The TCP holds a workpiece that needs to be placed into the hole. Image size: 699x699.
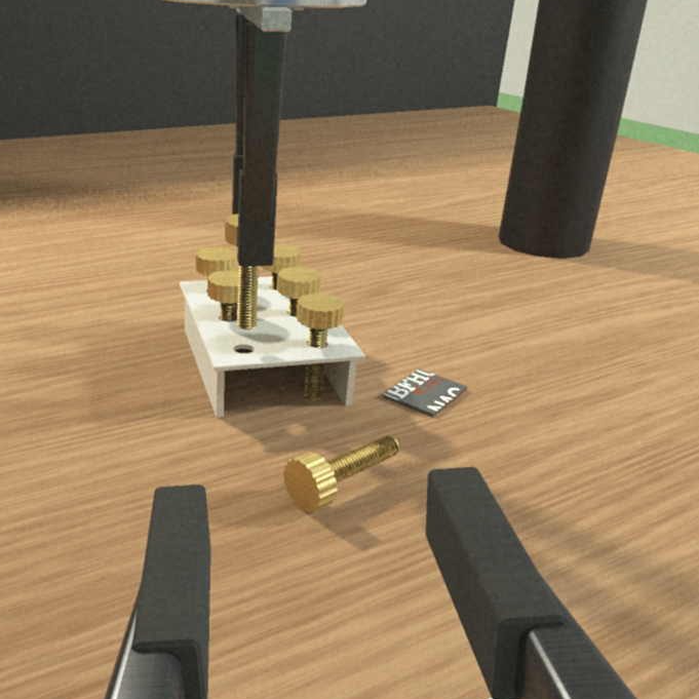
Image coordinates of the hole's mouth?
[243, 348]
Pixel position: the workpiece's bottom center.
[246, 326]
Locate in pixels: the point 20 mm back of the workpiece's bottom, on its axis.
[248, 279]
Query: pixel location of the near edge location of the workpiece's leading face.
[246, 330]
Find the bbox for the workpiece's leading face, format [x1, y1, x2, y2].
[237, 322, 256, 330]
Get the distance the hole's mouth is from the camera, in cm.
32.1 cm
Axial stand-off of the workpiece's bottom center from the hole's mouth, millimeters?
10 mm
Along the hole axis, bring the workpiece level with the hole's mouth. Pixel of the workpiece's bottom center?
[246, 348]
